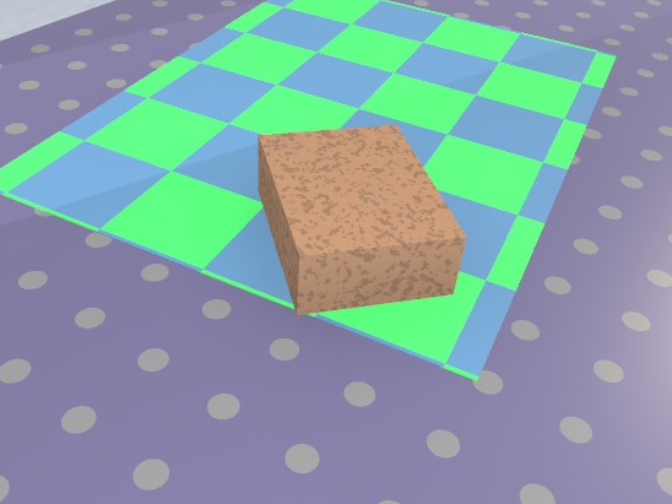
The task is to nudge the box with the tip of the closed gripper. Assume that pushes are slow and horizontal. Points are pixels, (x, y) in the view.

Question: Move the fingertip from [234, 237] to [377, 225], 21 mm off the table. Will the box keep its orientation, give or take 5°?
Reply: No.
